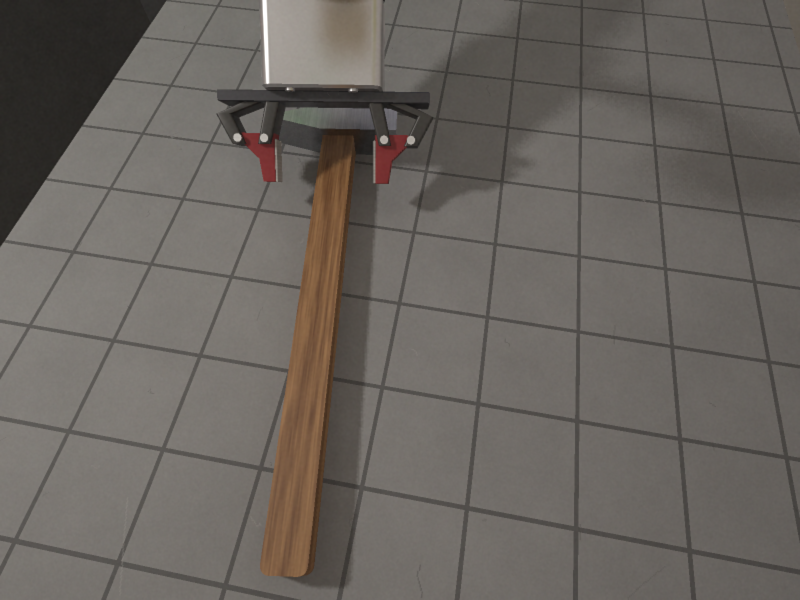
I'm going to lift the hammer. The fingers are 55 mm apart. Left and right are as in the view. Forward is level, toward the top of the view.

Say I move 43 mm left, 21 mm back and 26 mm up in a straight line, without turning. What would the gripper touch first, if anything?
Nothing
